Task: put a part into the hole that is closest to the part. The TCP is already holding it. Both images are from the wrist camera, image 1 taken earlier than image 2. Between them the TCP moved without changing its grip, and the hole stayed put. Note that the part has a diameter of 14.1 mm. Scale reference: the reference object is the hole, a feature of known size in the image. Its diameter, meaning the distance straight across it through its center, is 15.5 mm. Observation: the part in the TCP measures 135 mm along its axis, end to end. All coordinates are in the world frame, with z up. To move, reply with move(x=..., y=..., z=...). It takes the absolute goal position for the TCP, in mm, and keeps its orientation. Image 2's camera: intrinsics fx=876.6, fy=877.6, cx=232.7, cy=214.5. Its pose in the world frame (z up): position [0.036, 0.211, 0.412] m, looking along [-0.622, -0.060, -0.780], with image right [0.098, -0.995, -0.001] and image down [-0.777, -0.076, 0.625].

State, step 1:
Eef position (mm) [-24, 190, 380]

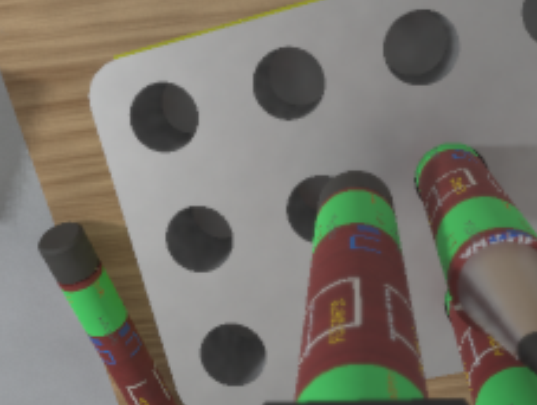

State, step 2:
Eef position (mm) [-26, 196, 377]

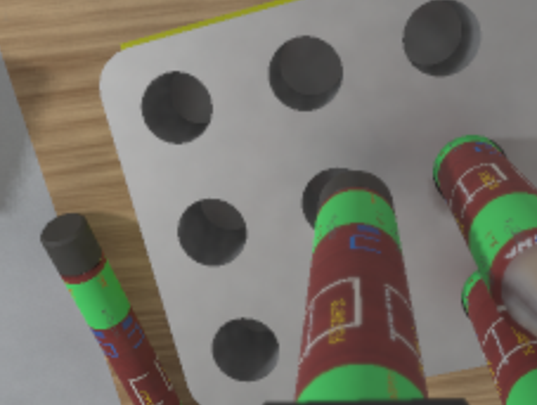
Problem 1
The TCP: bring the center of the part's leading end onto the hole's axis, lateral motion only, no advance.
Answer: move(x=-30, y=199, z=378)
